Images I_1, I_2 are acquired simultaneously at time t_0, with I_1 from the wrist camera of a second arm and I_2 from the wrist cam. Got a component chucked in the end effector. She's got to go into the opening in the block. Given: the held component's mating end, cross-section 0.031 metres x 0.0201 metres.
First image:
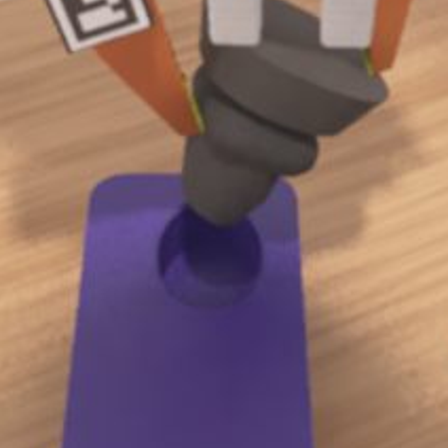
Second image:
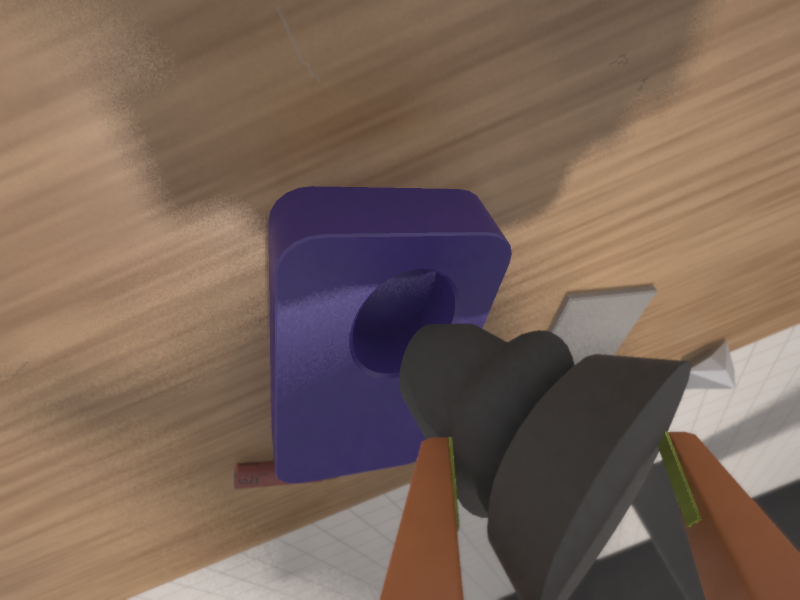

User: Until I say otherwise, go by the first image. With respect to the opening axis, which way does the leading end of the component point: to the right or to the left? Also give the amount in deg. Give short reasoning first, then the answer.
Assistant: Leading end at (209, 198)
30 mm back along its center line: (270, 86)
If it were straight, that would be at (208, 91)
The difference has a component of 63.1 px to the right
At about 4.73 px/mm, that's 63.1 / 4.73 = 13.3 mm
Its back end leans asin(13.3 / 30) = 26° that way, so its leading end points to the left
Final answer: Left, 26°
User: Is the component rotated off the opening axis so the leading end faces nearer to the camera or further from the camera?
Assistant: Nearer
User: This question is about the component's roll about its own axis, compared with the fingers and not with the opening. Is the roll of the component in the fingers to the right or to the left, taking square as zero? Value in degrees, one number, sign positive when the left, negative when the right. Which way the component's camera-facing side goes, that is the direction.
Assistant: -3
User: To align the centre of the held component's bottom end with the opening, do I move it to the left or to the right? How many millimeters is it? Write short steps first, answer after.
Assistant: Leading end at (209, 198), opening at (210, 250)
Gap along the axis ≈ 13.4 mm
Pushed straight in, it lands at (209, 241)
Its miss has a component of 0.5 px to the left
Scale that way ≈ 4.33 px/mm
Offset = 0.5 / 4.33 = 0.1 mm
Final answer: Right, 0.1 mm
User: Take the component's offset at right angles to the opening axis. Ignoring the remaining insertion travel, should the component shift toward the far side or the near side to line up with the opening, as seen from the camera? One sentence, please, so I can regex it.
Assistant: It should shift toward the near side.
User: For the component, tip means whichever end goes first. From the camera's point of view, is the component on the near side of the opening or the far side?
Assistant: The far side.
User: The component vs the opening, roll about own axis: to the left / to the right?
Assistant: Right
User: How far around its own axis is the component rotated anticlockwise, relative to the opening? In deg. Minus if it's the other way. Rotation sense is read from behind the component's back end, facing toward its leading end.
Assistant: 8
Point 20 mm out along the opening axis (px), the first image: (209, 185)
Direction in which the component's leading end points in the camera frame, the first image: [-0.45, 0.80, 0.40]
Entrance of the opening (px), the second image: (405, 329)
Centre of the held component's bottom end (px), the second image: (423, 366)
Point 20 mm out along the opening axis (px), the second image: (431, 401)
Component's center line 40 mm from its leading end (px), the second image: (603, 488)
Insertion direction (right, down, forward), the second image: [-0.27, -0.69, 0.67]
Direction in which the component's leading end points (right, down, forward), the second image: [-0.69, -0.40, 0.60]
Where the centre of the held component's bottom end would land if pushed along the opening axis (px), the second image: (406, 320)
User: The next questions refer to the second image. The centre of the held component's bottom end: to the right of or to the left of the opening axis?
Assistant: Right
